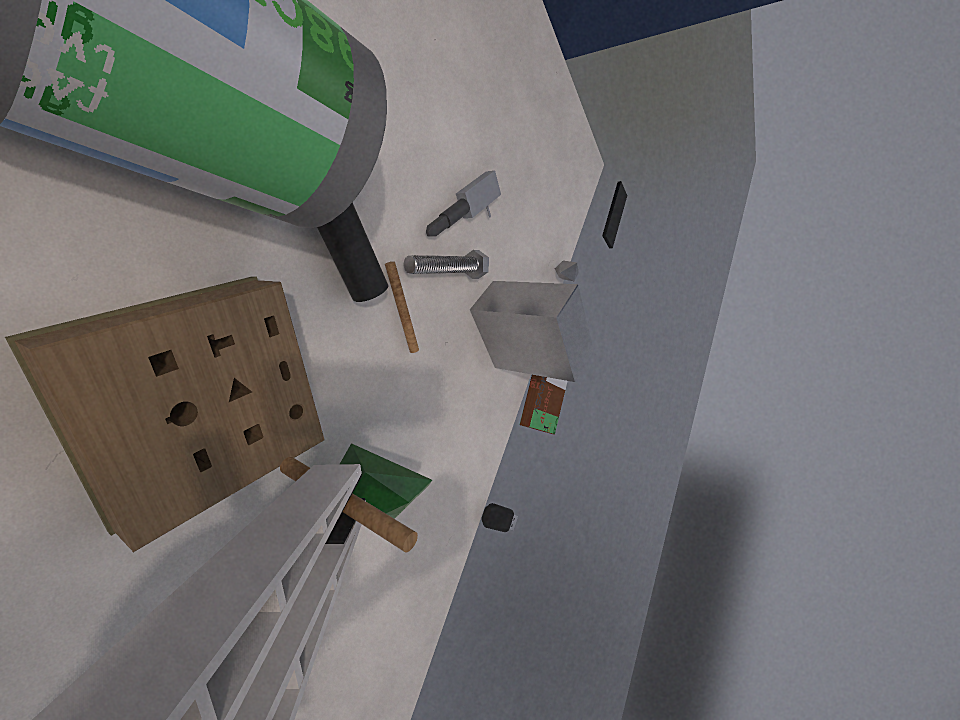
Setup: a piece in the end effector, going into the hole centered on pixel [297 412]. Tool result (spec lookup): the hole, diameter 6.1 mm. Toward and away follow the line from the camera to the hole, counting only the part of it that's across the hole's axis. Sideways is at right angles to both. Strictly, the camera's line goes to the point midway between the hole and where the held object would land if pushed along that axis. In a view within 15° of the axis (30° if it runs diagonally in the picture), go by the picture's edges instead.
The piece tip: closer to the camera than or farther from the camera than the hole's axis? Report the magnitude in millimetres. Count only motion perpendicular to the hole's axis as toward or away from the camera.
18 mm closer
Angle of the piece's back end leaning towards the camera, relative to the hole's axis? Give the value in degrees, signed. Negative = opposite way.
-8
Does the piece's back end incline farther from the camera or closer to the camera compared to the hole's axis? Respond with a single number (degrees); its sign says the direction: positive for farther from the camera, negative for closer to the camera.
8
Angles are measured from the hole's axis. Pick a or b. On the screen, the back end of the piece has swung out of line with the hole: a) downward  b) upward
a
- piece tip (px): (287, 465)
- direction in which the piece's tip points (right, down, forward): [-0.82, -0.27, 0.51]
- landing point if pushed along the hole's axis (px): (234, 439)
